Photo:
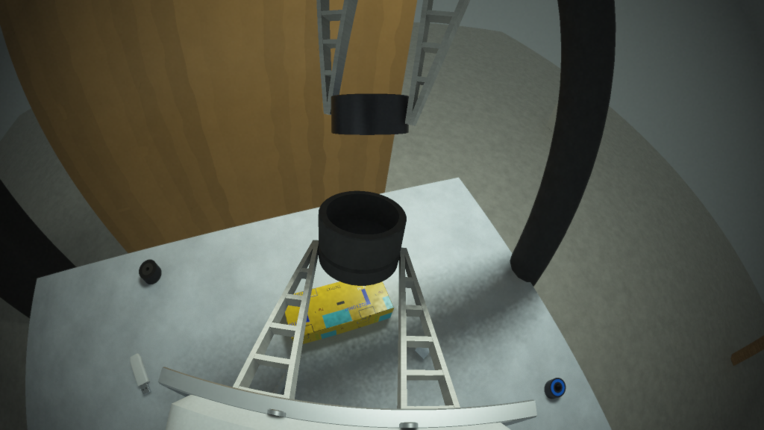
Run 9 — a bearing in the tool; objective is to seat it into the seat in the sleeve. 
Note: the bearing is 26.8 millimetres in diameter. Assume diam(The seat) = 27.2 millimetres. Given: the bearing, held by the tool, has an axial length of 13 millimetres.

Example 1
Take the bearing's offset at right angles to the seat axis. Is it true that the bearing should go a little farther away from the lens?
No

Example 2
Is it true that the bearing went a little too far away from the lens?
Yes

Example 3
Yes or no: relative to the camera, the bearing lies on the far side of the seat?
Yes

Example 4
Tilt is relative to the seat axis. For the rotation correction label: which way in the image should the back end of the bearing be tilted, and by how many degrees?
Right, 6°

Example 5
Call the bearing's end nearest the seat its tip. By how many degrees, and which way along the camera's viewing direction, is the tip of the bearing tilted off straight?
14° toward the camera

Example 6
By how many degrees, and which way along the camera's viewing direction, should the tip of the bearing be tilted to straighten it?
14° away from the camera
